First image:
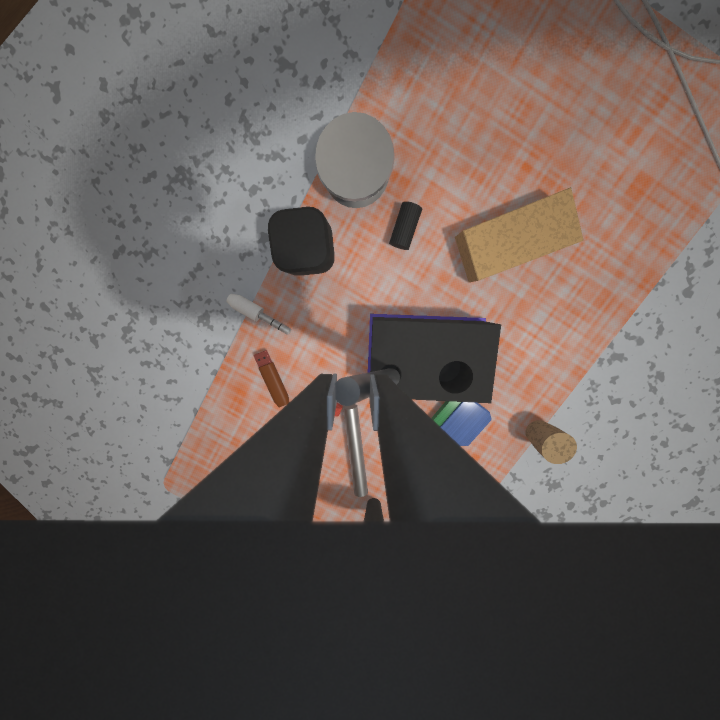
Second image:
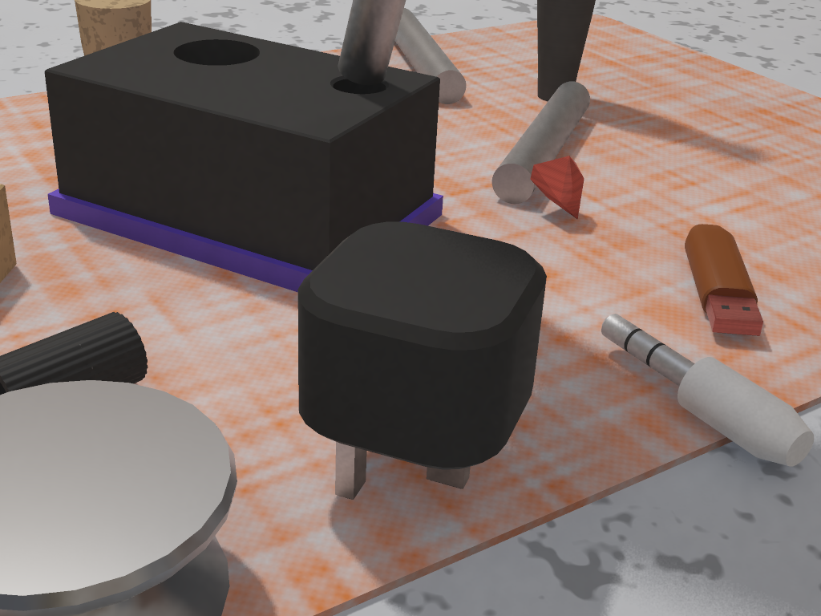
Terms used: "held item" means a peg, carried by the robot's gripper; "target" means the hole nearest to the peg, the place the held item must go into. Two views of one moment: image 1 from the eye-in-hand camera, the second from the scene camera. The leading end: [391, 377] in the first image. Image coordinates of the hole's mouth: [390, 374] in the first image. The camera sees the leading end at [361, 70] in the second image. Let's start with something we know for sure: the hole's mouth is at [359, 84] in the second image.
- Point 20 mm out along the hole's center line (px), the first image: [392, 381]
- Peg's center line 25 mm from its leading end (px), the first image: [382, 380]
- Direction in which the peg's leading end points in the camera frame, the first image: [0.34, -0.02, 0.94]
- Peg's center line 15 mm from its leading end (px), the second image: [373, 24]
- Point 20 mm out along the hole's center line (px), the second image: [361, 12]
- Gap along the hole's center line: 3.6 mm
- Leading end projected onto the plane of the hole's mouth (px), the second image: [361, 82]
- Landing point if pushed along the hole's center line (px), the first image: [390, 376]

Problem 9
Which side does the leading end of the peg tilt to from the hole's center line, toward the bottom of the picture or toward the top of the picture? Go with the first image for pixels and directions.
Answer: Down

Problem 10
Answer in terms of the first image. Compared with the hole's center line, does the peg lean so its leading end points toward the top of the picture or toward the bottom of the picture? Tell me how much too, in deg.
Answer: 9° down

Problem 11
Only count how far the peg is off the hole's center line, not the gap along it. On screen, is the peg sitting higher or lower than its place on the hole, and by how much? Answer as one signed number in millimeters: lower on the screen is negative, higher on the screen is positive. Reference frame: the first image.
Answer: -1.2 mm

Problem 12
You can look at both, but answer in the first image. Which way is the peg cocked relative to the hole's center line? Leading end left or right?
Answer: Right

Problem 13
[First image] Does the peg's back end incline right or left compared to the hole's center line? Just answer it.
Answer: Left

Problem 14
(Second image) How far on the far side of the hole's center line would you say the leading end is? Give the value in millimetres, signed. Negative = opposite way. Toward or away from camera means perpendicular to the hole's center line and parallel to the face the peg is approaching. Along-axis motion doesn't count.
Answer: 1.1
